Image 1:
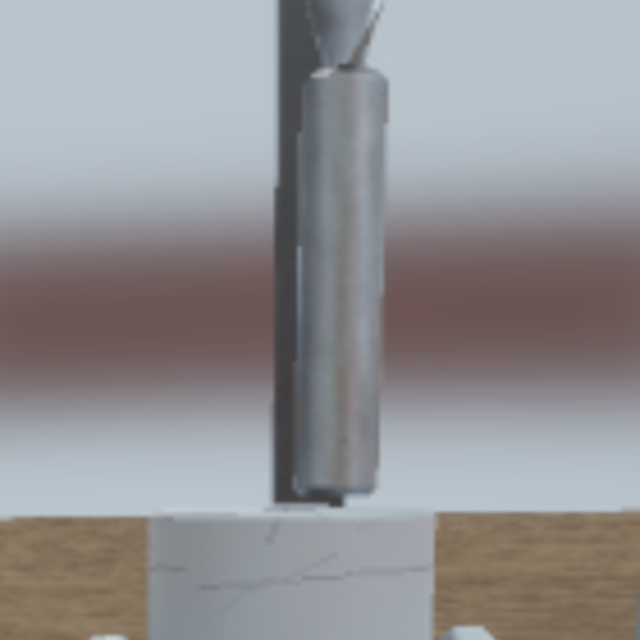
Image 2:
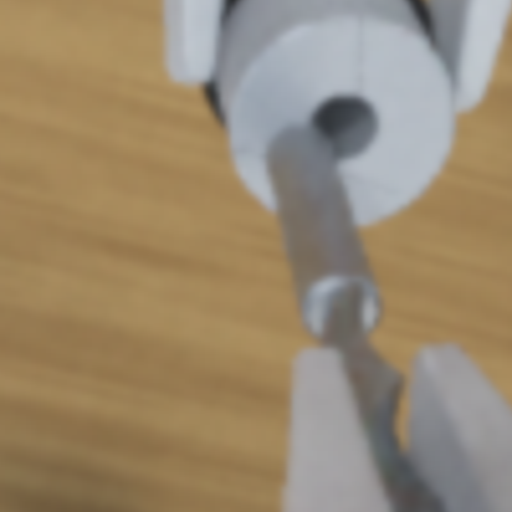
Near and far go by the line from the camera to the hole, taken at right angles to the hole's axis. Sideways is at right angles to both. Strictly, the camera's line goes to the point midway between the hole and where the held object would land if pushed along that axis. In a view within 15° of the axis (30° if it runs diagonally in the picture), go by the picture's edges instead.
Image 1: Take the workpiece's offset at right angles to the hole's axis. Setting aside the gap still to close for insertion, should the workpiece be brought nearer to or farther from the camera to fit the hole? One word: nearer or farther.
nearer
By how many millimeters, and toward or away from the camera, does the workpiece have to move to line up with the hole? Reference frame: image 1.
3.2 mm toward the camera.
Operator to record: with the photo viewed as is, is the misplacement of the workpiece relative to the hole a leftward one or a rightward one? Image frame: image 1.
Rightward
